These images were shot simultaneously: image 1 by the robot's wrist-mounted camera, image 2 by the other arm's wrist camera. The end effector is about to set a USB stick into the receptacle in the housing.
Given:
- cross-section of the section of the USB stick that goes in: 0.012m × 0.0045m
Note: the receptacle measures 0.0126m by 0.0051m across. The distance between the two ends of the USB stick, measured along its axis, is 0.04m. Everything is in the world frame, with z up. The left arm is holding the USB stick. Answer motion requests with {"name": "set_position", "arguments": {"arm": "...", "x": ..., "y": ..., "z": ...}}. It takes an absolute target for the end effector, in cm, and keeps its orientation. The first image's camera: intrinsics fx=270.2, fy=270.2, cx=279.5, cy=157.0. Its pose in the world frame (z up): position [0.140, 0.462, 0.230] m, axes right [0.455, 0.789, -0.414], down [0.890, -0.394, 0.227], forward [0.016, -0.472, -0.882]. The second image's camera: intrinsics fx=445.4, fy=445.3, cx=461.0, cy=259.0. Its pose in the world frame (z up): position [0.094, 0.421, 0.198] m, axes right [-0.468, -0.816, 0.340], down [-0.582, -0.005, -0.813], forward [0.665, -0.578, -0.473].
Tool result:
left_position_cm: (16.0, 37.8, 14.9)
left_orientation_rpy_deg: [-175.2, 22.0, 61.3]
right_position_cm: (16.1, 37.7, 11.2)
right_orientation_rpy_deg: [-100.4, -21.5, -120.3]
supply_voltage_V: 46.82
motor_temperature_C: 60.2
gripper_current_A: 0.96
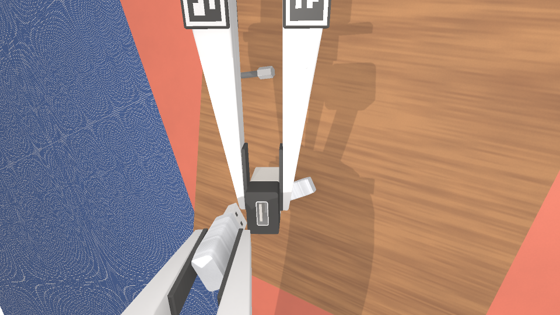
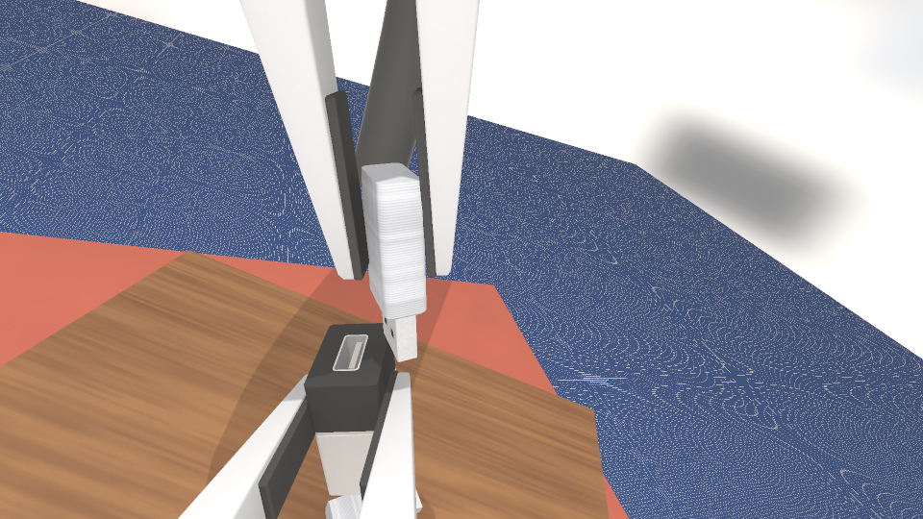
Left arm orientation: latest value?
[-175.2, 22.0, 61.3]
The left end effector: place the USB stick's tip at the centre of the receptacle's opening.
{"name": "set_position", "arguments": {"arm": "left", "x": 16.5, "y": 38.6, "z": 14.3}}
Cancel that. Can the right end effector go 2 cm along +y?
{"name": "set_position", "arguments": {"arm": "right", "x": 16.1, "y": 39.7, "z": 11.2}}
